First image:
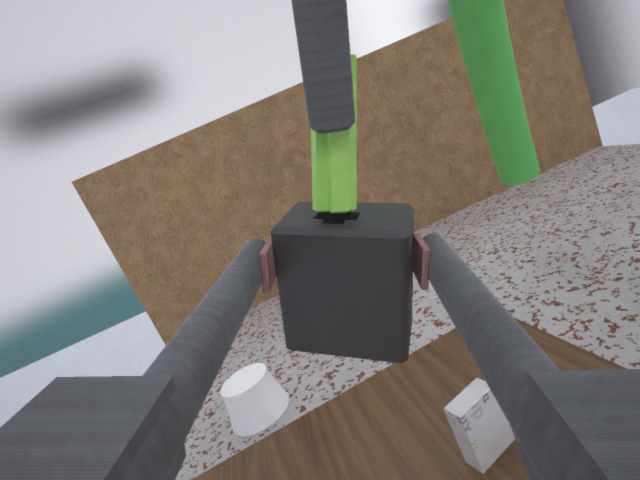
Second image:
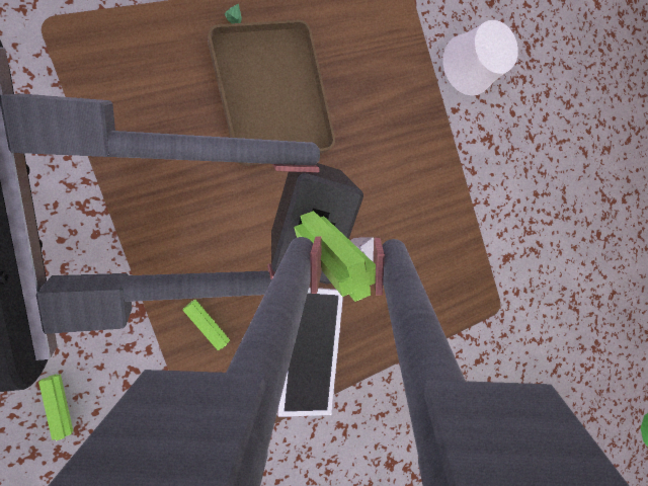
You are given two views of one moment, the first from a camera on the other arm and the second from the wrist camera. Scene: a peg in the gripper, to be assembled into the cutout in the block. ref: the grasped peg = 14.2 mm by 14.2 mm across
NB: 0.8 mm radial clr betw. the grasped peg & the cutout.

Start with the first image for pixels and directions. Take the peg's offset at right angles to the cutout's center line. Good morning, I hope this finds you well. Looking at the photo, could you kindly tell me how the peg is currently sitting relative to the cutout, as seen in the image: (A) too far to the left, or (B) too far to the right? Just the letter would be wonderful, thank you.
A

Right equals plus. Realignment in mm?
0.8 mm

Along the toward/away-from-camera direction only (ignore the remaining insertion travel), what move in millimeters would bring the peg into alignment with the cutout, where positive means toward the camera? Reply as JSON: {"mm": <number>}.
{"mm": -3.1}

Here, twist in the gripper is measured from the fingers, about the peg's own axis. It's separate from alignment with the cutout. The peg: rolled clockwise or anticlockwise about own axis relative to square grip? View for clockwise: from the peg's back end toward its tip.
anticlockwise

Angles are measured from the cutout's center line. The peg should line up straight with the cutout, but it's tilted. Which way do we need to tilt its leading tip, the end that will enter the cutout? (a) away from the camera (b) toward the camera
a

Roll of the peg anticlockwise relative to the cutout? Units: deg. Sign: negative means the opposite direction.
+31

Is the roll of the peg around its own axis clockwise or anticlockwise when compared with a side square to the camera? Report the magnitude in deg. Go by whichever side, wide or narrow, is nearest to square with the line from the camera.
anticlockwise, 17°

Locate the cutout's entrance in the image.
x=336, y=215

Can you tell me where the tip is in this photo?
x=334, y=210

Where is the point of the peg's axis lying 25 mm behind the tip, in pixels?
x=333, y=137

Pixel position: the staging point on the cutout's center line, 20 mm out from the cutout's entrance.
x=333, y=160

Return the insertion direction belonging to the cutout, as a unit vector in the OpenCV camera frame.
[0.07, 0.92, 0.39]

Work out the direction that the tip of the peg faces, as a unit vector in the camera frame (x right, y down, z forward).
[0.01, 0.99, 0.17]

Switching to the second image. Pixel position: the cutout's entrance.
x=316, y=227

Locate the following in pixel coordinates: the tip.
x=310, y=227

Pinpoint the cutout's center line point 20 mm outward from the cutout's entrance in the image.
x=321, y=242

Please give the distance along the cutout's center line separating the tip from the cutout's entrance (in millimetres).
3.0 mm

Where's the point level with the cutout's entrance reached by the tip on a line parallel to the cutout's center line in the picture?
x=309, y=225

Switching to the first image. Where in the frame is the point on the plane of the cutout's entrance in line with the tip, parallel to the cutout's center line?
x=334, y=218

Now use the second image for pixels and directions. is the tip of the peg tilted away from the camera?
no

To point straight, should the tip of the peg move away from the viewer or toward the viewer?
away

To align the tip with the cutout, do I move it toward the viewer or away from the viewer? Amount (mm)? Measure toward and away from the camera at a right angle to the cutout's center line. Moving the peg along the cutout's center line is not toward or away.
away, 1.8 mm

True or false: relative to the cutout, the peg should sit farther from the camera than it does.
True
